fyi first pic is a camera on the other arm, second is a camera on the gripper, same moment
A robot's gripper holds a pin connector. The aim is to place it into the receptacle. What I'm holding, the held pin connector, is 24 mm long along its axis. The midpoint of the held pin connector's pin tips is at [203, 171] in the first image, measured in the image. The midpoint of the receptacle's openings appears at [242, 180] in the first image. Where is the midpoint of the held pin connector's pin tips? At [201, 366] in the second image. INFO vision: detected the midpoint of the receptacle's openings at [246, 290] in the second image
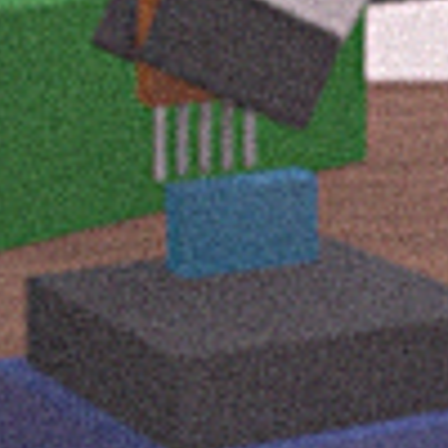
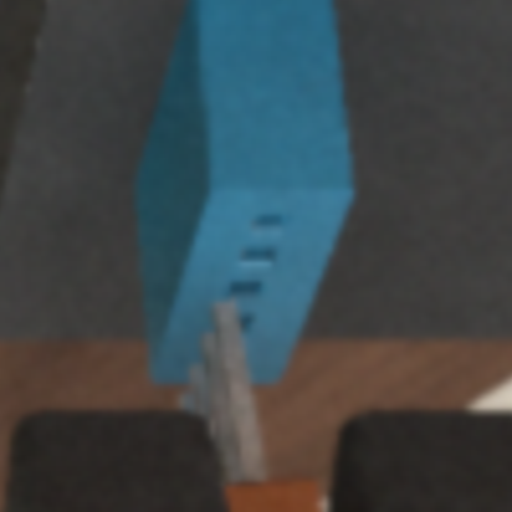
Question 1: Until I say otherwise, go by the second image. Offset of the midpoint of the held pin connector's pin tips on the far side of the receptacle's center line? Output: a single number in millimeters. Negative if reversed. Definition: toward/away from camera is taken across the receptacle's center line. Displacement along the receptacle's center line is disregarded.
3.6

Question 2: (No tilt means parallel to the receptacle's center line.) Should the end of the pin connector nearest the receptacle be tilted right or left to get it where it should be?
right

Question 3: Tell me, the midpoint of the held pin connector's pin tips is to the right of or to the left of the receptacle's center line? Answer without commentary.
Left
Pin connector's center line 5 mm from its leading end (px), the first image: [204, 123]
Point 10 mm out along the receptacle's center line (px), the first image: [242, 83]
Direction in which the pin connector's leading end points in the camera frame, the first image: [-0.03, 1.00, 0.07]
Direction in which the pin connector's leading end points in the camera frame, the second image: [-0.08, -0.91, 0.41]
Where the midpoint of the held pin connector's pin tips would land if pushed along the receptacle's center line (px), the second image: [198, 339]
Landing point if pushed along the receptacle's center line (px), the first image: [203, 182]

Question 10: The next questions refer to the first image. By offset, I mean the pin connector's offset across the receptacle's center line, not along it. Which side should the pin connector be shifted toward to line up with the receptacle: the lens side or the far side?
the far side

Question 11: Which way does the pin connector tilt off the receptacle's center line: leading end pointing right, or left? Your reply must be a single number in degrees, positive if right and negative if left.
-1
